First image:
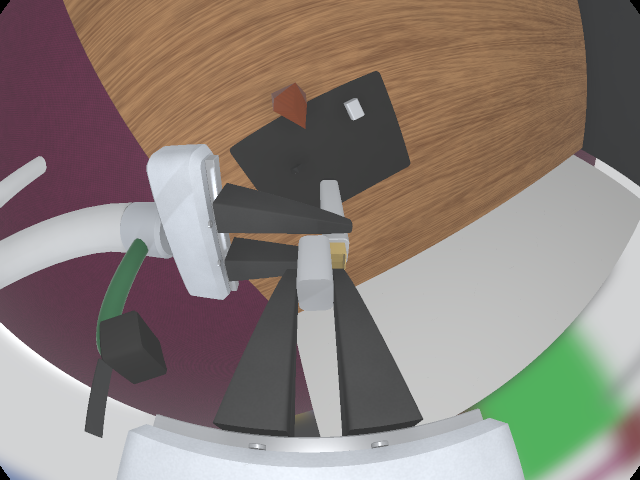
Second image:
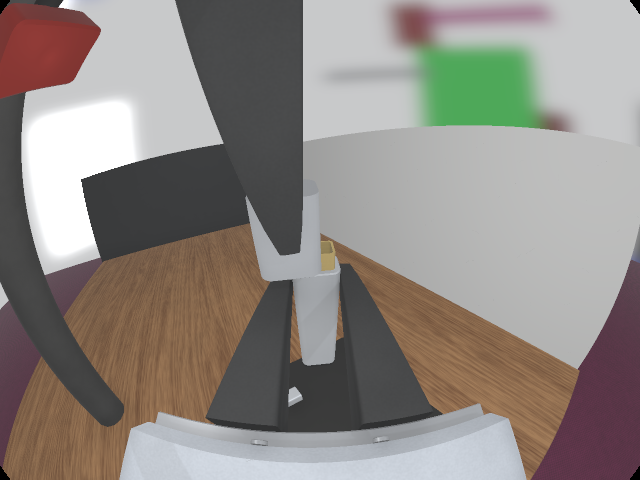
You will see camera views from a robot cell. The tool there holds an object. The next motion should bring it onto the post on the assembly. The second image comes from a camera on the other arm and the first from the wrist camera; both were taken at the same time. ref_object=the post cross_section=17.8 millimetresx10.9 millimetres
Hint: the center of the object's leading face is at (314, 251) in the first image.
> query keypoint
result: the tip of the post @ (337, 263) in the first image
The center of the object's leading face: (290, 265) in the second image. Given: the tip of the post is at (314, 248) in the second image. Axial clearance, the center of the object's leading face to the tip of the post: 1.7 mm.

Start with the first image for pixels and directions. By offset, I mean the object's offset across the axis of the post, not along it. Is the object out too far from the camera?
No

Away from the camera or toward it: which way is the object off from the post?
toward

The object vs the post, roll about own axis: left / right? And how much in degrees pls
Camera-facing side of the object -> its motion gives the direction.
left, 2 degrees

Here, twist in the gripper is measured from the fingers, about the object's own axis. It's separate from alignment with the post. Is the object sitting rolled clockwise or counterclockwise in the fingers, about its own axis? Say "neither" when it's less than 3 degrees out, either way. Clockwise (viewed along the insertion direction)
neither

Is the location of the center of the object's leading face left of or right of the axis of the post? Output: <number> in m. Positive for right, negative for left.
-0.013

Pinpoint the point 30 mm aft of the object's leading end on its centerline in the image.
(315, 291)

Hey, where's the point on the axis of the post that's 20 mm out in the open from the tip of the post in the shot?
(339, 288)

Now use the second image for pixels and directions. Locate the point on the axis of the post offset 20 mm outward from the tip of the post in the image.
(313, 208)

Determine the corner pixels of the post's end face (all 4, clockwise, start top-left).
(295, 243), (332, 240), (335, 253), (296, 256)

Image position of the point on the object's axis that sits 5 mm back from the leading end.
(289, 256)

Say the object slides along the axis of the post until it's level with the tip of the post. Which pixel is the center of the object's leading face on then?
(291, 269)

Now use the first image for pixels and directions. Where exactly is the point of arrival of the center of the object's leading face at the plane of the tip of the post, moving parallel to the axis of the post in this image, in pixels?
(314, 249)
